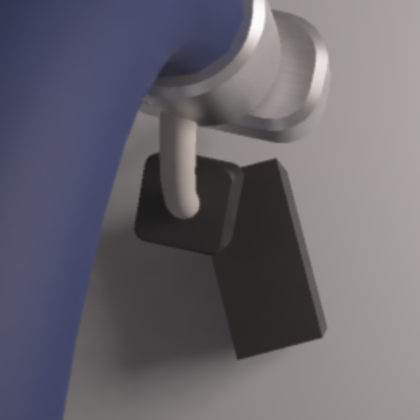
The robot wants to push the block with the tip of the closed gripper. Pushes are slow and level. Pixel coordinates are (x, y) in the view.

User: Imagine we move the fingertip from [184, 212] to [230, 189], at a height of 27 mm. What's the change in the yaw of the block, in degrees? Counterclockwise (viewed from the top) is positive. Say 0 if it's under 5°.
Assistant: -22
